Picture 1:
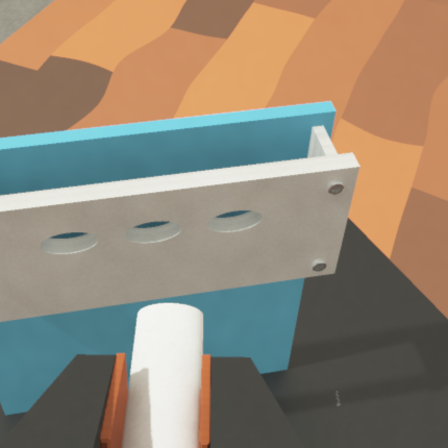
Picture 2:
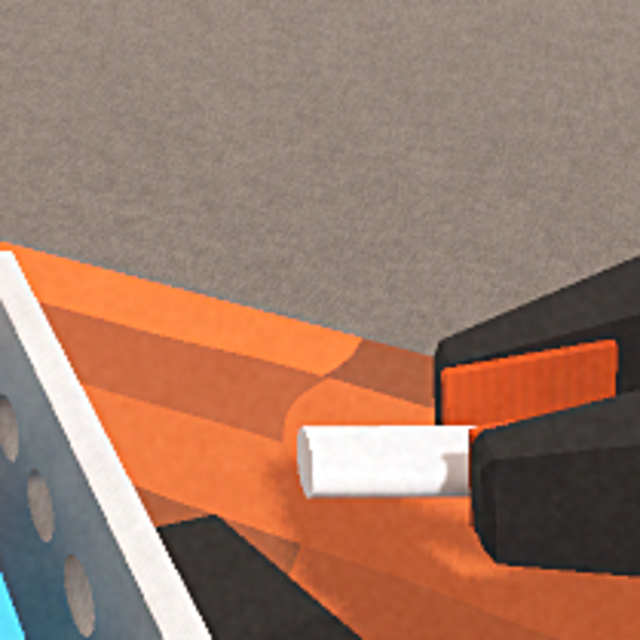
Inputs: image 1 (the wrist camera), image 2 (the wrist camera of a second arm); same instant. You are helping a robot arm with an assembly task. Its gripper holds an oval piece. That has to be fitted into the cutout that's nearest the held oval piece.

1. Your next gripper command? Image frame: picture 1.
Tilt the oval piece's tail end 11° right and 8° away from the camera, pivoting on its tip. Shift the oval piece 7 mm away from the camera. Then slide it straight in.

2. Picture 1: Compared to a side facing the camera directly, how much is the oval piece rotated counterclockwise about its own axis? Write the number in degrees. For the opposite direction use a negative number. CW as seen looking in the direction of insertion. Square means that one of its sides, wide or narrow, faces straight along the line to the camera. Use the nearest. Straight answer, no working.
4
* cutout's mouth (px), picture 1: (153, 232)
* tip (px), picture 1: (170, 315)
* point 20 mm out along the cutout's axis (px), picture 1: (165, 297)
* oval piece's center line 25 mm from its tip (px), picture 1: (162, 420)
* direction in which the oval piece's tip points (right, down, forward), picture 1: [0.03, -0.61, 0.79]
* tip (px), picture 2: (305, 462)
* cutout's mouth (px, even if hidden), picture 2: (77, 504)
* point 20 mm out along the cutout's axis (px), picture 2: (222, 503)
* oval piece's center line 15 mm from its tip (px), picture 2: (424, 461)
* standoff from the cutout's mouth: 30 mm
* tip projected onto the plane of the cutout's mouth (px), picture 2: (87, 463)
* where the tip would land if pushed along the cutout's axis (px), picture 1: (151, 213)

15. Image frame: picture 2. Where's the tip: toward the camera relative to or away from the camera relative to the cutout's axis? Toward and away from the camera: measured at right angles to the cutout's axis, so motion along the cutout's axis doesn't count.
toward

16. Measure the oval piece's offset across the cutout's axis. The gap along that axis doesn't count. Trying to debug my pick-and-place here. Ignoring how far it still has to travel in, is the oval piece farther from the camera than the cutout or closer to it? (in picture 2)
Closer
